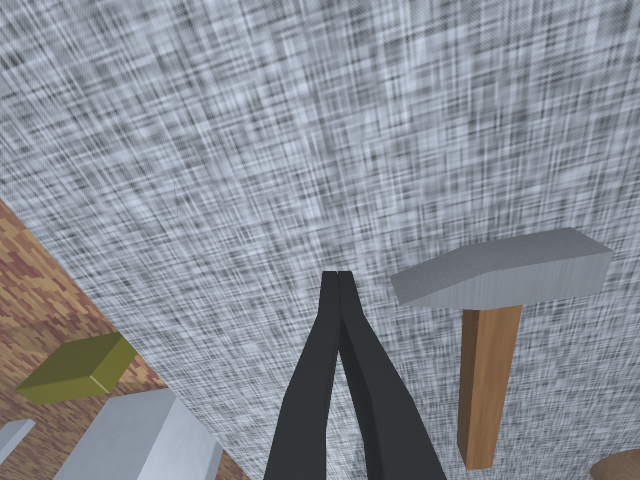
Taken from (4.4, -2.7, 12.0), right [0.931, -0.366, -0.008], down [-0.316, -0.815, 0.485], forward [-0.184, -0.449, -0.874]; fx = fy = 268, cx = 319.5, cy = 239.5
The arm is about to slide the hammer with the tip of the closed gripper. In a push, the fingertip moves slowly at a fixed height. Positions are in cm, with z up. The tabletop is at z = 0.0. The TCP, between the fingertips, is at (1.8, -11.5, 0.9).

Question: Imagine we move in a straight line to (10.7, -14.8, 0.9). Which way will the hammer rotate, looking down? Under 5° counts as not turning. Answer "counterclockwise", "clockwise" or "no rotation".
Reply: no rotation
